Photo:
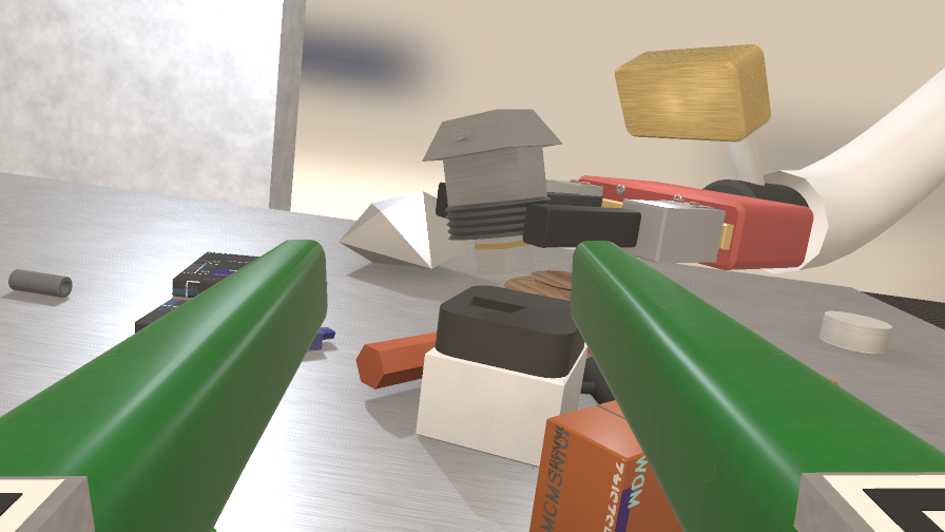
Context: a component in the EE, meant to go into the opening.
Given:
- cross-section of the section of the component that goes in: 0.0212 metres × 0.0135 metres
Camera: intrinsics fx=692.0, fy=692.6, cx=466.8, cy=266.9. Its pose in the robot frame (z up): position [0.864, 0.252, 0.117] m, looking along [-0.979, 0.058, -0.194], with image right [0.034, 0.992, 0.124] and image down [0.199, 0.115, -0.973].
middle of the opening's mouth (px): [495, 305]
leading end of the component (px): [503, 271]
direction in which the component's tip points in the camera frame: [0.11, 0.99, 0.11]
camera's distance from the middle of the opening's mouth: 27.6 cm
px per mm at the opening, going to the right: 2.5
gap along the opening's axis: 13.1 mm
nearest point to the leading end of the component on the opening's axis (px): [500, 273]
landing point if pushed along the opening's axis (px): [499, 302]
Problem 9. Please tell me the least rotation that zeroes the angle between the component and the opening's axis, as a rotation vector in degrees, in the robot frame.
[-13, 6, 0]
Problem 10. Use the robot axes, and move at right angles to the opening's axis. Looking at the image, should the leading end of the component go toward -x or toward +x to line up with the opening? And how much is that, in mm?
4.9 mm +x
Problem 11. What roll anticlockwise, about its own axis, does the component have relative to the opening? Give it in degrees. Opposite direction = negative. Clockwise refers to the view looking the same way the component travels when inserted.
-28
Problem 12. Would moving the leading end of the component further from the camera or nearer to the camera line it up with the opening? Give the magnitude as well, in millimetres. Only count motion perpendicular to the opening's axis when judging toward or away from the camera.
5.1 mm nearer
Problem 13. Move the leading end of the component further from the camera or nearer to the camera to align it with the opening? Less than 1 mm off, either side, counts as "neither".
nearer
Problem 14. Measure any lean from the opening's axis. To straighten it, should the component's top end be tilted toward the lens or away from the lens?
Toward the lens, 4 degrees.
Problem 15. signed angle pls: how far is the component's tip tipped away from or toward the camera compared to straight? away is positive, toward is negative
-4°
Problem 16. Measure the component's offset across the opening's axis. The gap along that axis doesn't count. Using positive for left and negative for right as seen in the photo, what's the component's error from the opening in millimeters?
-1.2 mm
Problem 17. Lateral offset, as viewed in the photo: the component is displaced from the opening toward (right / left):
Right
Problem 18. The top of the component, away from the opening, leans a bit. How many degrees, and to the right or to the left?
14° to the left
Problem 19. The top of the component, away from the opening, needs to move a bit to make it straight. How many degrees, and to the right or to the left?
14° to the right
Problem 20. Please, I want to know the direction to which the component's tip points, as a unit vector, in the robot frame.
[0.10, 0.23, -0.97]
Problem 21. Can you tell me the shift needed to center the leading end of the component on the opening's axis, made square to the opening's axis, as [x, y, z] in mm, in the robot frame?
[4.9, -1.8, 0.0]
